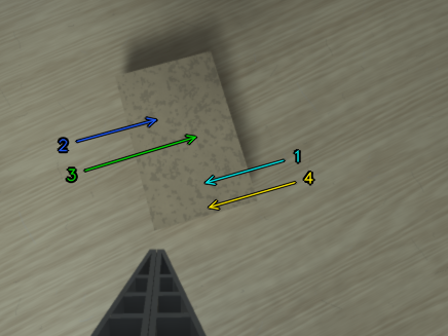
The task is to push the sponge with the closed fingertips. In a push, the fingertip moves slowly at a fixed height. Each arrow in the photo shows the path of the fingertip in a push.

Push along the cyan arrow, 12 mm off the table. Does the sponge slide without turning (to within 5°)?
No.

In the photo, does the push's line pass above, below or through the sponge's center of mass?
Below it

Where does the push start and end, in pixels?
From (283, 160) to (206, 182)
